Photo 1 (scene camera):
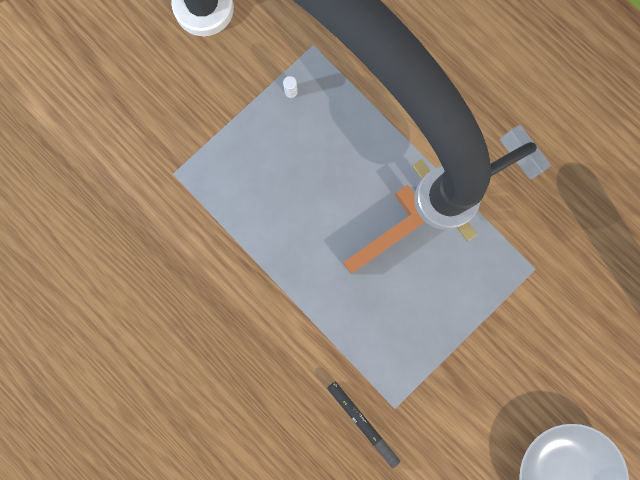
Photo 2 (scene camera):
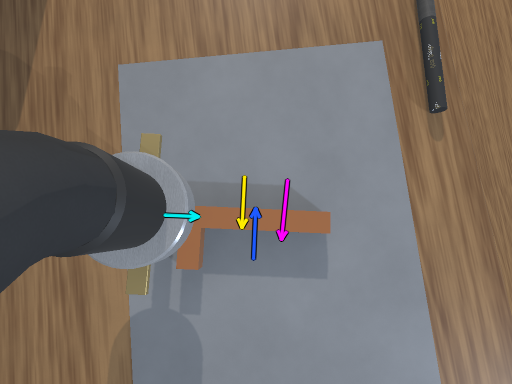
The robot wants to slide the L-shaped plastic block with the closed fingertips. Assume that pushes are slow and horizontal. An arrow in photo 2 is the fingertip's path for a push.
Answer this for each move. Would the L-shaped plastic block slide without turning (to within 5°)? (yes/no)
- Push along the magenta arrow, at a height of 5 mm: no
